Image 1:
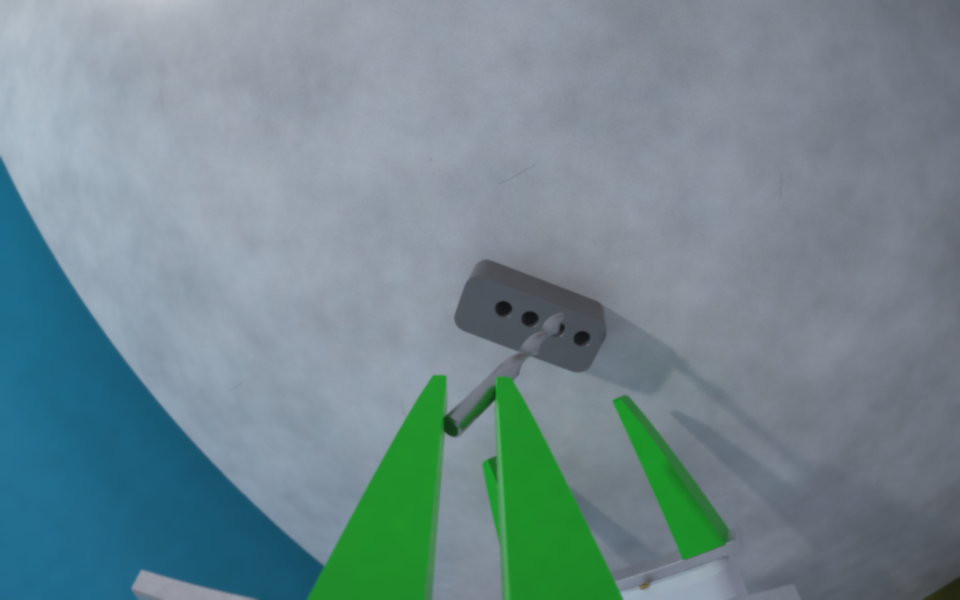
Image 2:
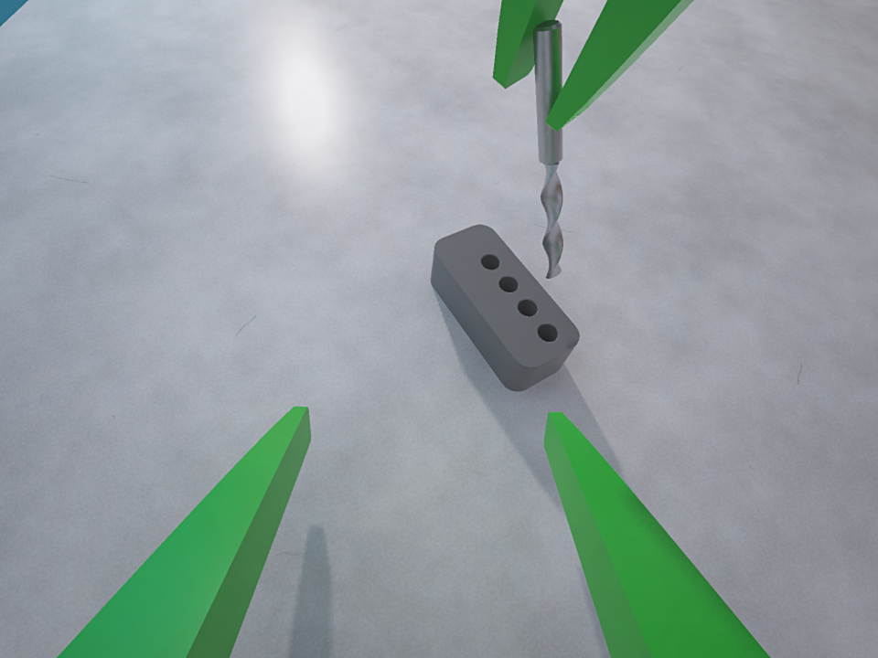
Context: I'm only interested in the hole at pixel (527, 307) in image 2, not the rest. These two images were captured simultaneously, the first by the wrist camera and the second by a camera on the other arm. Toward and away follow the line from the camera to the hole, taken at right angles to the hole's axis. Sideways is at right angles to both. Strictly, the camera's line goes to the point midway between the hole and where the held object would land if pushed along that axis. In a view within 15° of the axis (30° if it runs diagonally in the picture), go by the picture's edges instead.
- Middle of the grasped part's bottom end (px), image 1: [559, 319]
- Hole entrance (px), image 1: [556, 329]
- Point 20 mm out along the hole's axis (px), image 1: [554, 352]
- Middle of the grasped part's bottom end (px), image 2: [553, 273]
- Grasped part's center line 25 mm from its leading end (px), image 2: [552, 215]
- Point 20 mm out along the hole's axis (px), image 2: [542, 274]
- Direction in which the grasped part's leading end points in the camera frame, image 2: [0.19, 0.69, 0.69]
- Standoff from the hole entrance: 11.5 mm
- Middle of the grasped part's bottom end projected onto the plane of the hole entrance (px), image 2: [544, 292]
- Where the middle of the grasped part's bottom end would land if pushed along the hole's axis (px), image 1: [559, 307]
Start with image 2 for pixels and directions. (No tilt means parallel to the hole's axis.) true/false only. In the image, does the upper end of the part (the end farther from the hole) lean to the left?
true
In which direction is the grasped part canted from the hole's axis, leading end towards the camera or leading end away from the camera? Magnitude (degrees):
5.3° towards
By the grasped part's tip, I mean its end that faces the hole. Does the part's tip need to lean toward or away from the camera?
It needs to lean away from the camera.
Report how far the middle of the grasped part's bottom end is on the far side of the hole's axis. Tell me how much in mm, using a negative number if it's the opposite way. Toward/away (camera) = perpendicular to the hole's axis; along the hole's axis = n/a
10.0
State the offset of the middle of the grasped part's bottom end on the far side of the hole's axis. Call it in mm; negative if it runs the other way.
10.0
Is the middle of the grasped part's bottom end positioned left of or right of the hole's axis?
Right
